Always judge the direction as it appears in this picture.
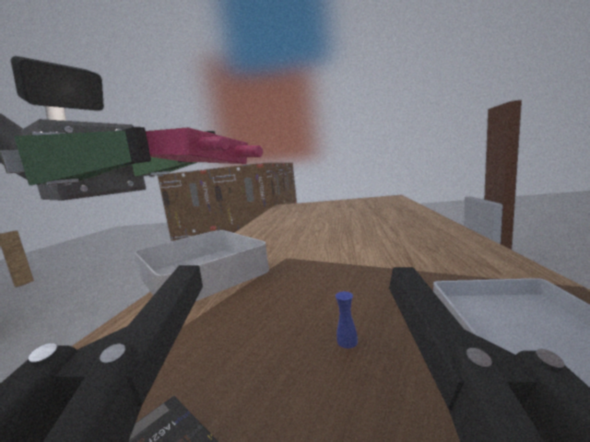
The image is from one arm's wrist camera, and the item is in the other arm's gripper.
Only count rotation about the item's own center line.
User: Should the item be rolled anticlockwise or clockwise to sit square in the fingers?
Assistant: anticlockwise
